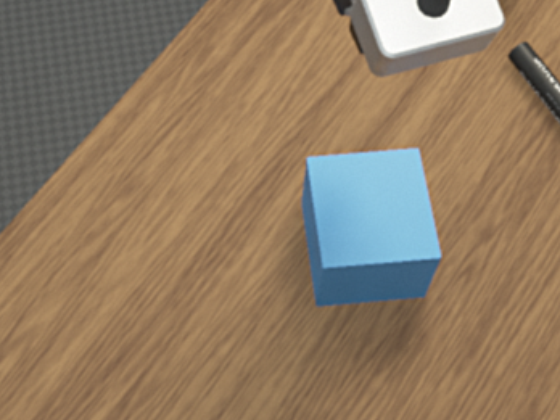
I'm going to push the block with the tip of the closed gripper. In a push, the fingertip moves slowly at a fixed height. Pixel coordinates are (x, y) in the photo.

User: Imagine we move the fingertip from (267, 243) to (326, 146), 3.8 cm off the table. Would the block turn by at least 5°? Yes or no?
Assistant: Yes
